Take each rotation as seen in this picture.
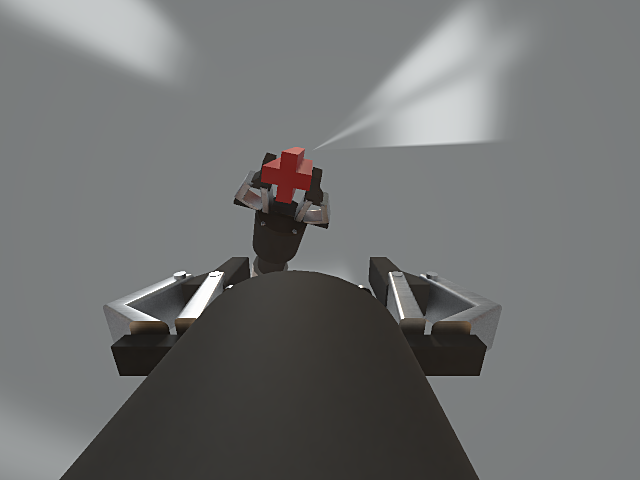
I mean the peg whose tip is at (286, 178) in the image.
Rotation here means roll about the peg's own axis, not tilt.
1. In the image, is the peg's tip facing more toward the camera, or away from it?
Toward

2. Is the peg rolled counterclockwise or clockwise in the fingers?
Counterclockwise

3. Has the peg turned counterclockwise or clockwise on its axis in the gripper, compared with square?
Counterclockwise
